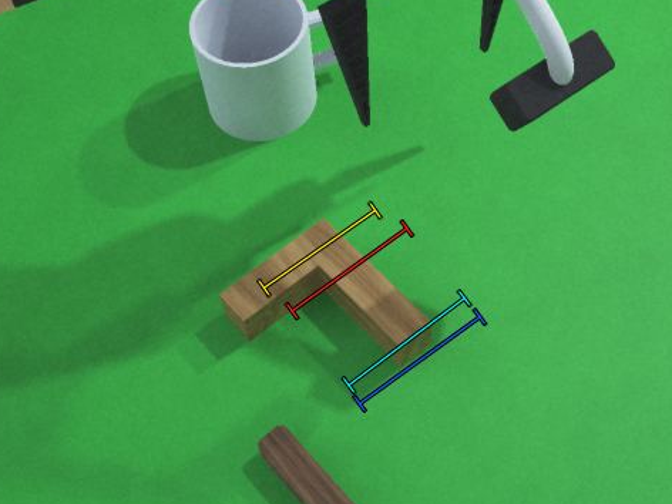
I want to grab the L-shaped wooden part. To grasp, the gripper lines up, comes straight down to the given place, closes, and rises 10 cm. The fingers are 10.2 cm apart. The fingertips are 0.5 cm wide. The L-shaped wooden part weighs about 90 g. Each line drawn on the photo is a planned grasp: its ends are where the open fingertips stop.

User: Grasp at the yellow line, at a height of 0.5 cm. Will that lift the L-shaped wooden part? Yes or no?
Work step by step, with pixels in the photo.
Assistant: Open fingertips: (264, 287) and (375, 210)
Way in: a finger hits the L-shaped wooden part at (257, 275).
Answer: No
